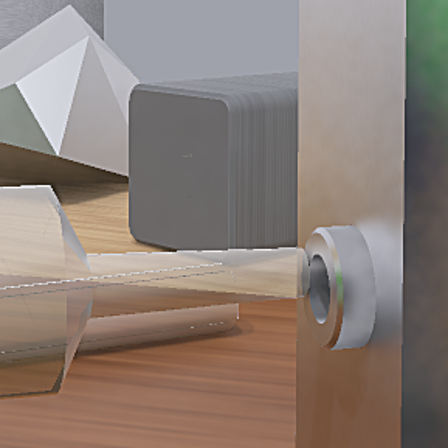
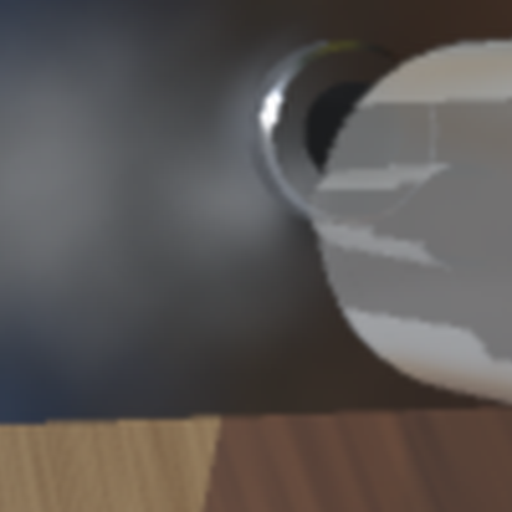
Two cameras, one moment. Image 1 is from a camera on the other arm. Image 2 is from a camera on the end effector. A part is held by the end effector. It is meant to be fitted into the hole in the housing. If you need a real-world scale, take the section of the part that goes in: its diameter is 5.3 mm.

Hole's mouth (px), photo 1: (318, 288)
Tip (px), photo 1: (302, 272)
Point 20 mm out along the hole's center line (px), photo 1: (85, 304)
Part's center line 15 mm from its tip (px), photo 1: (134, 283)
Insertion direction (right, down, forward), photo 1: [0.95, -0.01, 0.31]
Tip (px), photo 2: (345, 208)
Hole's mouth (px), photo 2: (353, 133)
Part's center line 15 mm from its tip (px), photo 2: (437, 214)
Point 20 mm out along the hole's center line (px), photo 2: (479, 131)
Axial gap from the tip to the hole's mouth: 0.2 mm
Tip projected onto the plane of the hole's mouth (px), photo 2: (345, 208)
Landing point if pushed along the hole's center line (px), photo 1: (303, 272)
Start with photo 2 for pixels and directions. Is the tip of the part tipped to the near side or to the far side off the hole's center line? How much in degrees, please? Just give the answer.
0 deg
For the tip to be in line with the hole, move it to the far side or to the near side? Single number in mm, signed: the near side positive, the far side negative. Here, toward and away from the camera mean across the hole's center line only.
-0.4
